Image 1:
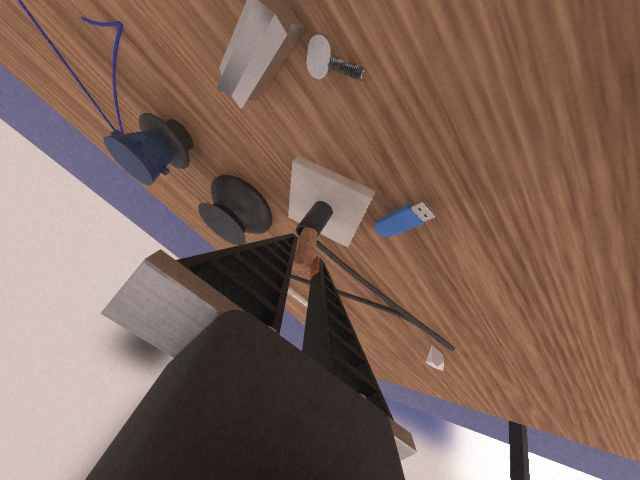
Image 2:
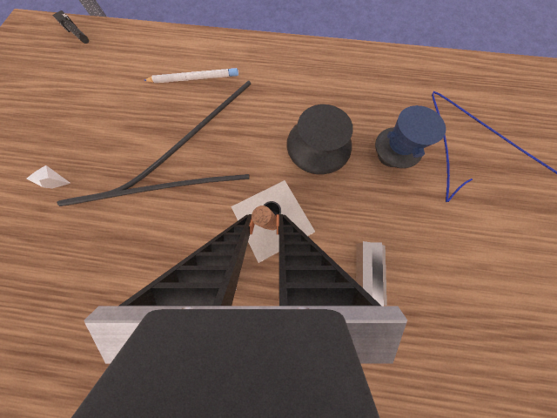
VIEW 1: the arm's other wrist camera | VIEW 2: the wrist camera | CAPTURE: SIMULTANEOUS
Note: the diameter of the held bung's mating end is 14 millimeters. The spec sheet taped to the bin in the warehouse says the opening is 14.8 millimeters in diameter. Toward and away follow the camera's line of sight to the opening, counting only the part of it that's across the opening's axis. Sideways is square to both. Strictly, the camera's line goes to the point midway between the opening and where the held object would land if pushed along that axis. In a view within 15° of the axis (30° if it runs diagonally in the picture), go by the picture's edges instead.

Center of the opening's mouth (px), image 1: [305, 234]
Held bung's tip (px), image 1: [310, 231]
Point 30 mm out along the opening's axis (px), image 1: [284, 264]
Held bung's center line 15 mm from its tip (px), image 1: [304, 250]
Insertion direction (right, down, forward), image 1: [0.44, -0.69, 0.57]
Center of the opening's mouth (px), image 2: [271, 210]
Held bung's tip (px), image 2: [272, 223]
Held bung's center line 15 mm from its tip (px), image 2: [266, 219]
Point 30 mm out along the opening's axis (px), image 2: [269, 199]
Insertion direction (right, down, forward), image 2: [0.00, 0.29, 0.96]
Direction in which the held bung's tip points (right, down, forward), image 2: [0.29, 0.29, 0.91]
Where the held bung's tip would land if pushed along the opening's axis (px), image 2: [273, 225]
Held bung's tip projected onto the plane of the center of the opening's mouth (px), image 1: [313, 227]

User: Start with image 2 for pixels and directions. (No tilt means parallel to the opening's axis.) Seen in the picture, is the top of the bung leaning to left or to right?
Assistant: left

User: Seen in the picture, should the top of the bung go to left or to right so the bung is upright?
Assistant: right

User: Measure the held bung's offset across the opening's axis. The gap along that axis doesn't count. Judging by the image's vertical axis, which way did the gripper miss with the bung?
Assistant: Down

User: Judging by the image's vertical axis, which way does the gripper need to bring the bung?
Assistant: Up

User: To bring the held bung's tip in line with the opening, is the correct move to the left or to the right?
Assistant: Left

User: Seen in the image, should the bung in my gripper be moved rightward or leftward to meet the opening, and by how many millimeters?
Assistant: Leftward, 1.7 mm
